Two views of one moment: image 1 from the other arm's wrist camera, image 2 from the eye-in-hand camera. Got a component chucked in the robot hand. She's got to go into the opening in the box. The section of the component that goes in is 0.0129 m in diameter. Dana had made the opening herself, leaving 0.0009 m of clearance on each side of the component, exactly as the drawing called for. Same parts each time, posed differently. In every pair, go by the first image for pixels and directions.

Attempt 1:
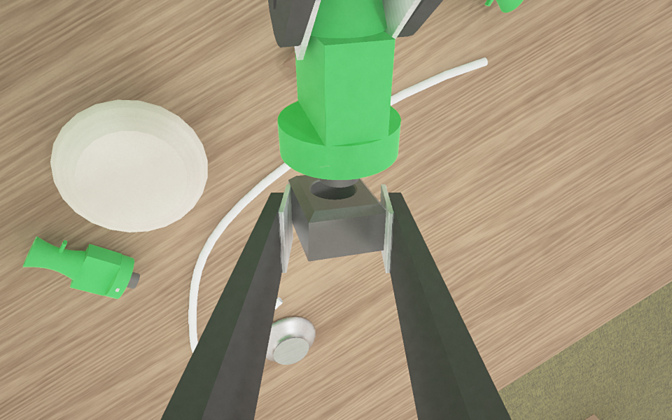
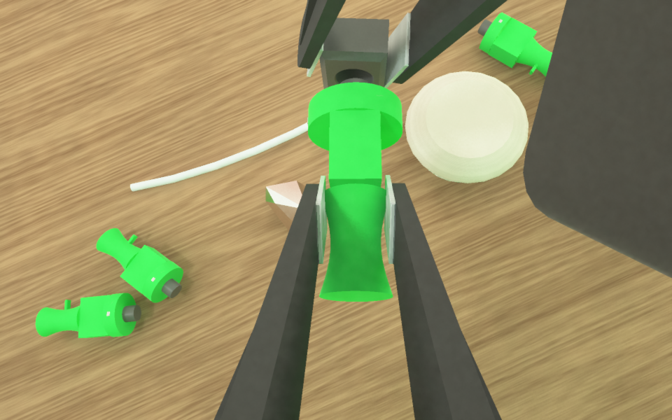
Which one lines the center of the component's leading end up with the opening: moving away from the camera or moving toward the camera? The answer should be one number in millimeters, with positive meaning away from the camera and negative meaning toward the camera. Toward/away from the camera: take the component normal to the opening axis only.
7
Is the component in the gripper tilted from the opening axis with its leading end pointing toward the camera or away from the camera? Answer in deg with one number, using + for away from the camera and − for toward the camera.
6
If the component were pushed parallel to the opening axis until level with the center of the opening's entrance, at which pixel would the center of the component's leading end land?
(338, 199)

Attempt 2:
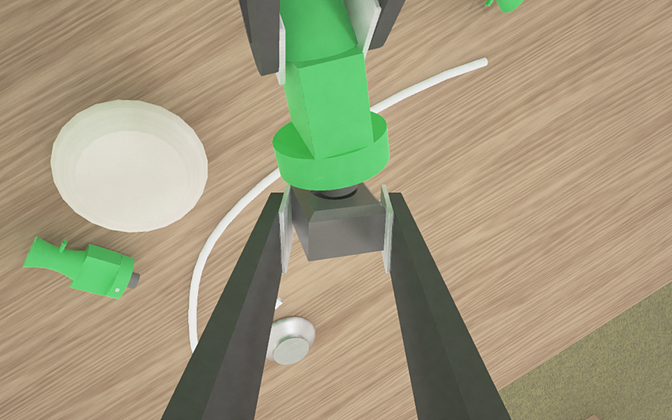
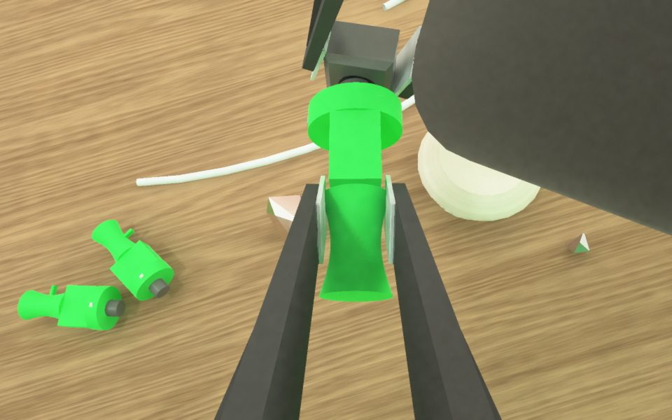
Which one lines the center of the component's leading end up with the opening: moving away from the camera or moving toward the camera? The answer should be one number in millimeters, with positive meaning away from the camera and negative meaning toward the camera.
2
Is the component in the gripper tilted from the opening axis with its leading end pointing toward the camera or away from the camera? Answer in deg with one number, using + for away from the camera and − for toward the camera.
5
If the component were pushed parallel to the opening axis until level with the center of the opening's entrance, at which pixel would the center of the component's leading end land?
(338, 191)
